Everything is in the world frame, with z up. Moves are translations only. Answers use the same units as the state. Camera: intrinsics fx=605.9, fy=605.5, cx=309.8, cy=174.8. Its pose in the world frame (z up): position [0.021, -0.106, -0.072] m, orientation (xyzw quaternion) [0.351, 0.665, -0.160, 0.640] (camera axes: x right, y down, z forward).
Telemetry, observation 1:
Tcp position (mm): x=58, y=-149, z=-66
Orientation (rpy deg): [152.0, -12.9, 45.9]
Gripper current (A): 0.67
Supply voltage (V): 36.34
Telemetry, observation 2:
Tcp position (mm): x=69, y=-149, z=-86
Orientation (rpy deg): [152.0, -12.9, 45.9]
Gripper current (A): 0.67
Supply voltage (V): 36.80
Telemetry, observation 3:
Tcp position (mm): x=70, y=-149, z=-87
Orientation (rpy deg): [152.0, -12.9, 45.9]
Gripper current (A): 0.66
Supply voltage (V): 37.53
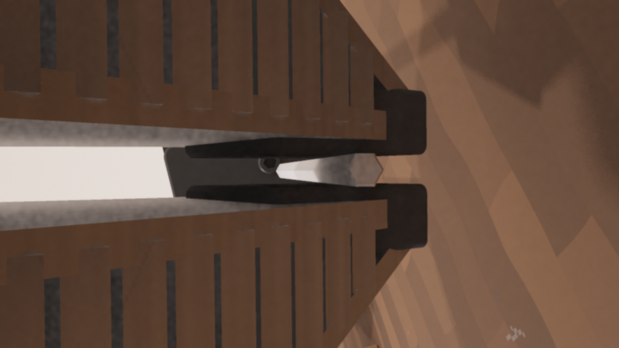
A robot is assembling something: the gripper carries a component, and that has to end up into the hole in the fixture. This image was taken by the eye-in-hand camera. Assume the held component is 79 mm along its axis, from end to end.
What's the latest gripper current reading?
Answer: 0.66 A
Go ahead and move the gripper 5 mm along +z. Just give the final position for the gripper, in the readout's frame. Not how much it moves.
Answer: x=70, y=-149, z=-82
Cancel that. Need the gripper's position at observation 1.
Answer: x=58, y=-149, z=-66
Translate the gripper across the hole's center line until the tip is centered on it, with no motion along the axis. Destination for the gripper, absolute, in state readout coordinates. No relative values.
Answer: x=68, y=-151, z=-87
